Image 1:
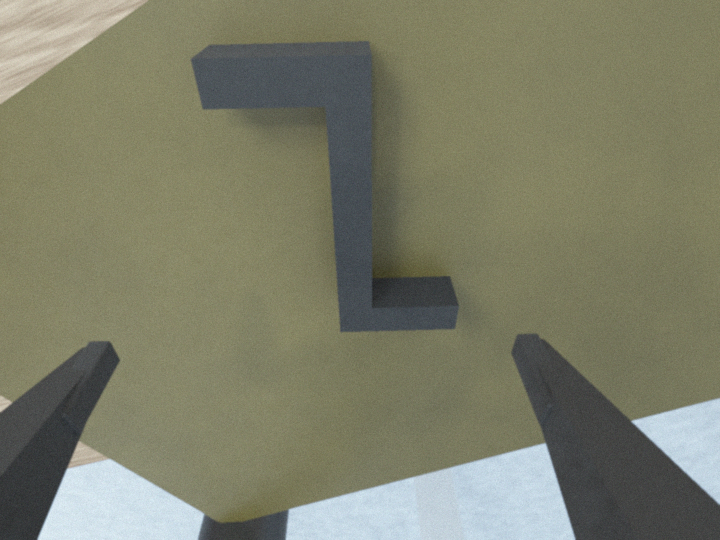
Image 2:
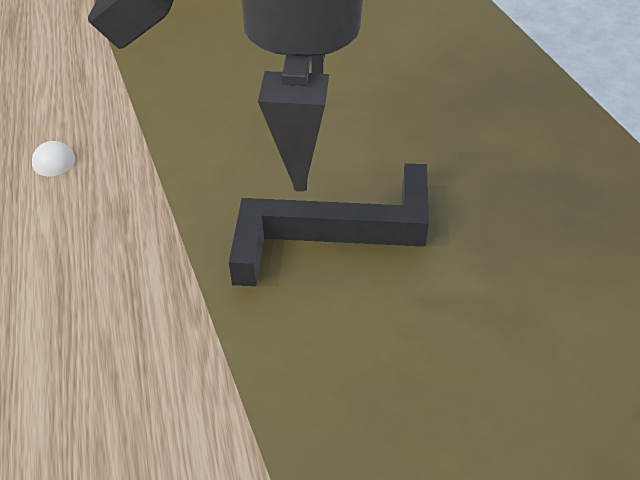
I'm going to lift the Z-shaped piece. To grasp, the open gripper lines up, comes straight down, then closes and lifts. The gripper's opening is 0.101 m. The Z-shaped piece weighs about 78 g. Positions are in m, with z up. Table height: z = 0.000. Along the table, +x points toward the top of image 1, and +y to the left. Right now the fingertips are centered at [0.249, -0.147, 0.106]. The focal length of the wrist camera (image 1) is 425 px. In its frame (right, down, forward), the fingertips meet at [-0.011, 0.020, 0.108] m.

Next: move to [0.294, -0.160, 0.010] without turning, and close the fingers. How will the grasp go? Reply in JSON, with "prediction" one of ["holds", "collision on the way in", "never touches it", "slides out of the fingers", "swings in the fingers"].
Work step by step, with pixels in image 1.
Open fingertips: [220, 67] and [494, 65]
Their height above the table: 0.010 m
Way in: a finger hits the Z-shaped piece at [206, 66].
Answer: {"prediction": "collision on the way in"}

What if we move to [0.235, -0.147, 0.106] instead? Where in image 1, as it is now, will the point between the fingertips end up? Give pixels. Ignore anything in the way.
[319, 379]

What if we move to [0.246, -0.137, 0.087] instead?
[284, 305]

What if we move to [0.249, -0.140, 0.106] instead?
[286, 347]

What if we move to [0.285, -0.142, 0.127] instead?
[259, 290]
